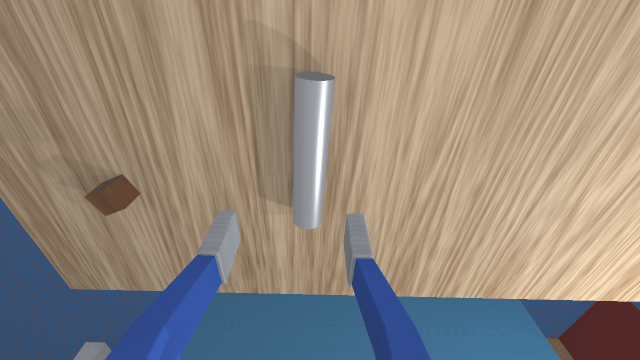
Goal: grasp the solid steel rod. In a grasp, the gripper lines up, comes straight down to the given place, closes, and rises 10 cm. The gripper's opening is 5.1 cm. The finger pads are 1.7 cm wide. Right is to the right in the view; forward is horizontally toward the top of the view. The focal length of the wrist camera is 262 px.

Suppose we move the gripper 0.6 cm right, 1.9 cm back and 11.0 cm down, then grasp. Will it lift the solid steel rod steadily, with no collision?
Yes

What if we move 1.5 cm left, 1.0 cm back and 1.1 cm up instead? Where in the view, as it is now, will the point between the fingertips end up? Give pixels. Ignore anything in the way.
[258, 259]

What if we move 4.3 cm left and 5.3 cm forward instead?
[166, 121]
